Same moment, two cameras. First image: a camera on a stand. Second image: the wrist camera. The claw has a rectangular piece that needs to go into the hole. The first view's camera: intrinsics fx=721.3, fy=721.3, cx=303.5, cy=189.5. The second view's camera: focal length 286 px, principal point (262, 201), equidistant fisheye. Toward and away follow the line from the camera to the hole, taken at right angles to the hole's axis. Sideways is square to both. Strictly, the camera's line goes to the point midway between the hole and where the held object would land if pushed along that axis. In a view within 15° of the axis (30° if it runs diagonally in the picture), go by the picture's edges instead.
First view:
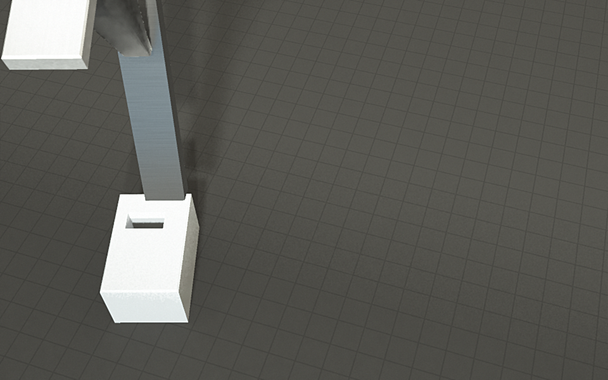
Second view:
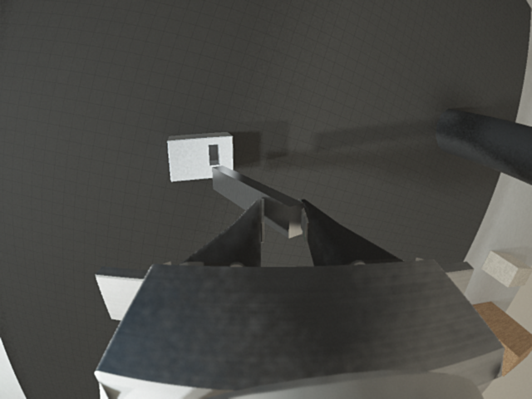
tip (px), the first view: (166, 194)
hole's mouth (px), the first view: (145, 220)
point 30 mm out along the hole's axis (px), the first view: (131, 178)
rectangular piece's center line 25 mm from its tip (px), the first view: (158, 144)
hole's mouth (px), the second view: (214, 154)
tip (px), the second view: (217, 177)
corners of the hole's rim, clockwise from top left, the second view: (208, 144), (219, 144), (220, 164), (209, 165)
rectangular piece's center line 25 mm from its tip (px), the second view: (233, 185)
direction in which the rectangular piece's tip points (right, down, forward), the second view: [-0.55, -0.30, 0.78]
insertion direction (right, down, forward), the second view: [-0.27, -0.35, 0.90]
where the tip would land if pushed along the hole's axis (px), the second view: (214, 170)
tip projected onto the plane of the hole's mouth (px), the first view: (174, 220)
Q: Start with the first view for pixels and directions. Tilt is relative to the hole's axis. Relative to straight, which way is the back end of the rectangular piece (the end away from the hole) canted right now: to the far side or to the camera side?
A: Far side
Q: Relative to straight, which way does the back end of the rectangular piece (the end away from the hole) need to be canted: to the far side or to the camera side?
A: Camera side
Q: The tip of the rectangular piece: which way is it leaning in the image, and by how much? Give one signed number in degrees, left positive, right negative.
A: 6.0°
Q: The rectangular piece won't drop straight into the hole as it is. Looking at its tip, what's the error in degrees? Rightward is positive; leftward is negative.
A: -6.0°
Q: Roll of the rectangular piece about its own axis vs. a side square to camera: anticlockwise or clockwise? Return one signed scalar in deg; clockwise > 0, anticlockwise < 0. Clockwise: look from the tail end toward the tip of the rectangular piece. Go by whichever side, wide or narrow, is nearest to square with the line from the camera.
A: 14.9
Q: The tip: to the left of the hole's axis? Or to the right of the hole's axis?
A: right
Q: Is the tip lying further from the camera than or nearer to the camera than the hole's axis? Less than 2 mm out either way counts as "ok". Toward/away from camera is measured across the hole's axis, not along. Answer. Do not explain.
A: nearer
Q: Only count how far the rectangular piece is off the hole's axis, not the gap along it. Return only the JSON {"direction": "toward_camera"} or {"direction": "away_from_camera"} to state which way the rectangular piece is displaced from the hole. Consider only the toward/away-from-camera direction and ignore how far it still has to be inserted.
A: {"direction": "toward_camera"}
